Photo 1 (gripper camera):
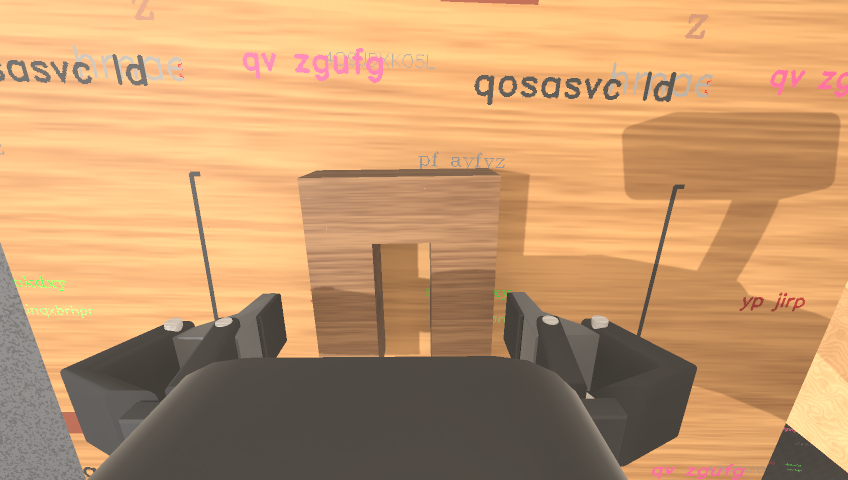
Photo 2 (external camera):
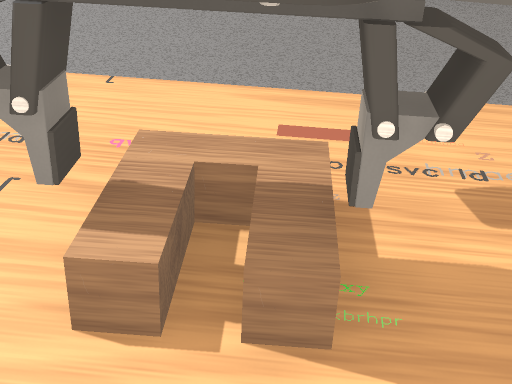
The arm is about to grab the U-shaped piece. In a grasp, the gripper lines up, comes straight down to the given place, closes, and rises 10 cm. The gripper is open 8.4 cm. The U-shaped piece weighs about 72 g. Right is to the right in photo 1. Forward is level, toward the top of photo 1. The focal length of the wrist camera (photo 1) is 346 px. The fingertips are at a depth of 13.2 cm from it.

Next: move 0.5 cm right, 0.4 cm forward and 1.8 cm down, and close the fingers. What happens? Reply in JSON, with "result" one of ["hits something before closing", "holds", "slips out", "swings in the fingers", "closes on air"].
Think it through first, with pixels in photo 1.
Open fingertips: (310, 286) and (506, 285)
Their height above the table: 1.3 cm
Way in: clear.
The fingers overlap it by 1.1 cm from their tips.
Width at the pads: 7.1 cm
Once gripped, the pads press on it head-on.
Weight: about 72 g
Center of mass: (404, 268), 0.8 cm horizontally from the middle of where it's gripped
The pads can hold that.
Answer: {"result": "holds"}
